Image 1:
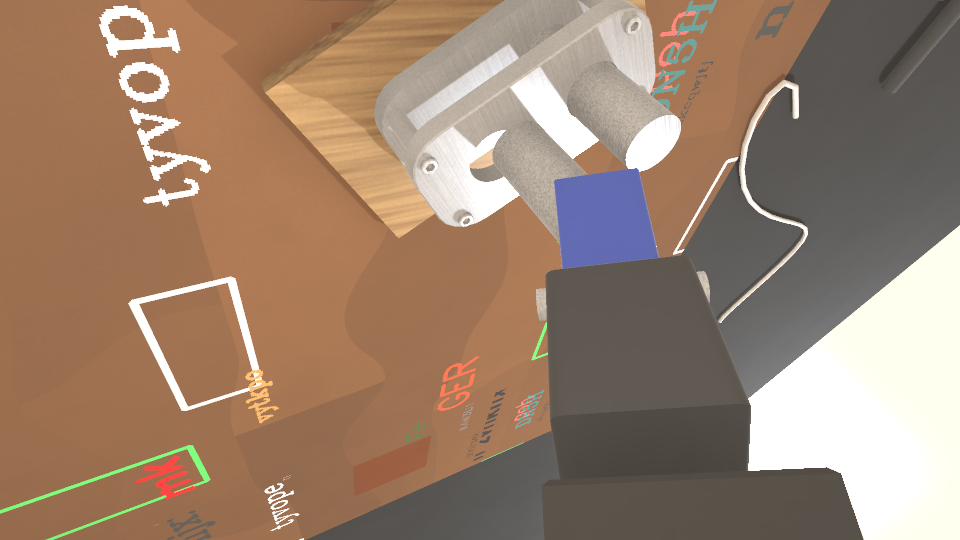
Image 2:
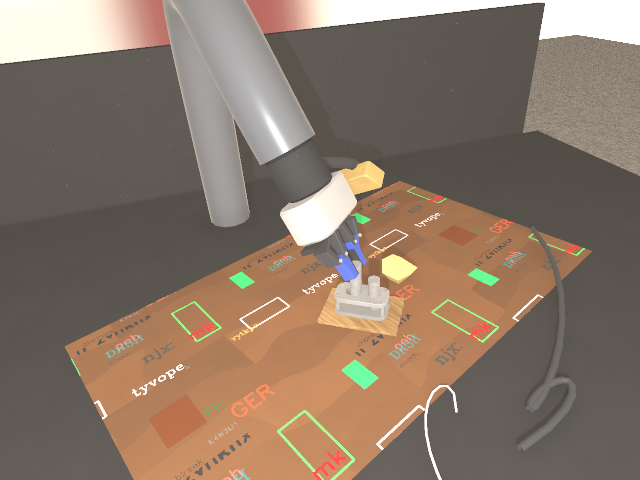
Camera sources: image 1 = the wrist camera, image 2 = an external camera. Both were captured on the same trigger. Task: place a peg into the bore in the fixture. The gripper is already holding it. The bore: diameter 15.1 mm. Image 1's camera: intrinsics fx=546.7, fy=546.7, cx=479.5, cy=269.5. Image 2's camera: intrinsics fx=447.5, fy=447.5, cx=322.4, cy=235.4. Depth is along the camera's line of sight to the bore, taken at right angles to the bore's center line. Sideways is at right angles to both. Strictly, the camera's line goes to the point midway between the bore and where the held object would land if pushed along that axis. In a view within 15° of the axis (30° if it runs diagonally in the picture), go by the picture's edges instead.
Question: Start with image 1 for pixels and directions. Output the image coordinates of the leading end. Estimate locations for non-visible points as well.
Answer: [518, 146]
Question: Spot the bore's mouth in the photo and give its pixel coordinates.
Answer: [497, 156]
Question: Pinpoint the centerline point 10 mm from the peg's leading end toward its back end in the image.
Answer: [539, 170]
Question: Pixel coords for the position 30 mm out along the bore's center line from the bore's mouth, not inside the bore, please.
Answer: [563, 237]
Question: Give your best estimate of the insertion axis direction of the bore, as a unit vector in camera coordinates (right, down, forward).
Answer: [-0.46, -0.69, 0.56]
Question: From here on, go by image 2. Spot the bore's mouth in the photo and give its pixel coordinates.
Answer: [351, 291]
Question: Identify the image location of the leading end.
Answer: [356, 292]
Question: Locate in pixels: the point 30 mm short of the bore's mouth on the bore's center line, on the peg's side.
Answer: [350, 271]
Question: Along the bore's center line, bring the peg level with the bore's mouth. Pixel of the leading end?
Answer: [356, 292]
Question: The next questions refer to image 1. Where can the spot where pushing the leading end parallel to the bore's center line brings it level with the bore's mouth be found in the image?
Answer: [517, 146]
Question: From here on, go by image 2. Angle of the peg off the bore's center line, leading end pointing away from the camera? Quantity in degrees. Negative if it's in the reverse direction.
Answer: +1
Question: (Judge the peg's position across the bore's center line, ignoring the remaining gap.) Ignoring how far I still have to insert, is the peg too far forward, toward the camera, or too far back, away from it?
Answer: It's too far forward.
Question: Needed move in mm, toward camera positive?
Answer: -2.6 mm
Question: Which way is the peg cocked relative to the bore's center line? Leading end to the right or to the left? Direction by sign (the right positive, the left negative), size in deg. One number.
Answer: -1
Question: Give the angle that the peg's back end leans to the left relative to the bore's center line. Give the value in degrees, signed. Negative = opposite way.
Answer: -1
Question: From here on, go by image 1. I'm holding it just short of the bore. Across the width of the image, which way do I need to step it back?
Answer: To the left.
